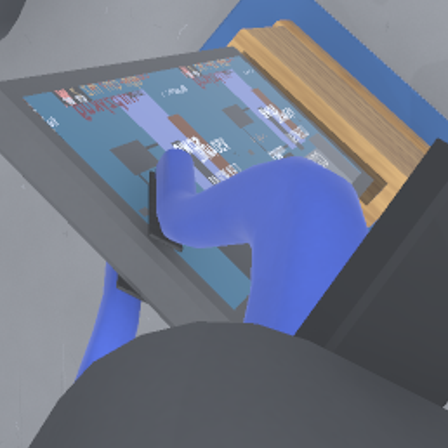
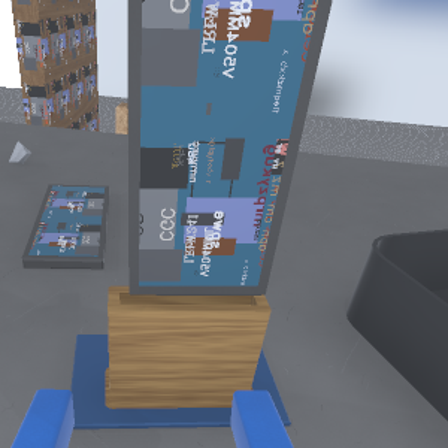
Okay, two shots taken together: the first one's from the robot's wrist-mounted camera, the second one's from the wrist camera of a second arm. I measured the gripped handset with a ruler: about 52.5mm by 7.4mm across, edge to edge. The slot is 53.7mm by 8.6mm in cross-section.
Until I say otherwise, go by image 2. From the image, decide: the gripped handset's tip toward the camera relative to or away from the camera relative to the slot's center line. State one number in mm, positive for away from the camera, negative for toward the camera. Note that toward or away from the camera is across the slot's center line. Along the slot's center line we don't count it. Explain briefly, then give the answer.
Image 2: tip at [196, 291], slot at [188, 298]
Image 1: tip at [294, 121], slot at [304, 127]
Let g be the gap along the axis, d the offset away from image 2's camera, and s the offset to the right in image 2
s ≈ 2.9 mm
In image 2 it looks 2.9 mm out along the axis: 0.84 g + 0.54 d - 0.01 s = 2.9
In image 1 it looks 1.7 mm out along the axis: 0.24 g + 0.96 d + 0.16 s = 1.7
Solving: g = 3.2 mm, d = 0.5 mm
Answer: 0.5
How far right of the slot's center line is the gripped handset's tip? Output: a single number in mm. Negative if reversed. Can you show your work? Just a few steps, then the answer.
Tip at [196, 291], slot at [188, 298]
Gap along the axis ≈ 3.1 mm
Pushed straight in, it lands at [195, 298]
Its miss has a component of 7.3 px right
Scale that way ≈ 2.54 px/mm
Offset = 7.3 / 2.54 = 2.9 mm
Answer: 2.9
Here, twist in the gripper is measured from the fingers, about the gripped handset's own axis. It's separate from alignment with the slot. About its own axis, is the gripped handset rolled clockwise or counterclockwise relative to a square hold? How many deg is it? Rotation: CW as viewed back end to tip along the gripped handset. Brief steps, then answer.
Across its tip, its midline runs from [132, 291] to [259, 292]
Square in the fingers, that would run from [133, 297] to [256, 286]
So it's rolled about 10° clockwise
Answer: clockwise, 10°
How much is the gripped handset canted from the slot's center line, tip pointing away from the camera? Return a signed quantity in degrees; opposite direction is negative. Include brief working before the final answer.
If it were straight, the gripped handset would be seen about 58° from end-on
It's seen about 58° from end-on
Its back end leans 58 - 58 = 0°
Answer: 0
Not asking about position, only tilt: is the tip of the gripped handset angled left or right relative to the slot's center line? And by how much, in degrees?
right, 1°
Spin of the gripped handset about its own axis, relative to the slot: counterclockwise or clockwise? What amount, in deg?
clockwise, 1°
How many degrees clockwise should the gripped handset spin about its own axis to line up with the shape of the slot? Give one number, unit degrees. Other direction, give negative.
-1
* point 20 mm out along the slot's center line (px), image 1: [287, 136]
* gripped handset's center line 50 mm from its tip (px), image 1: [247, 146]
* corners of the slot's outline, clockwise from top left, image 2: [119, 292], [252, 293], [257, 305], [119, 304]
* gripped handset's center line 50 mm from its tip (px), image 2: [210, 158]
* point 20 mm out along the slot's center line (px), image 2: [193, 252]
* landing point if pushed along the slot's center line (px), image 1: [297, 120]
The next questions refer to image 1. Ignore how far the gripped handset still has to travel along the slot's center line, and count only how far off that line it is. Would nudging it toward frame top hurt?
Yes
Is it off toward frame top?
Yes
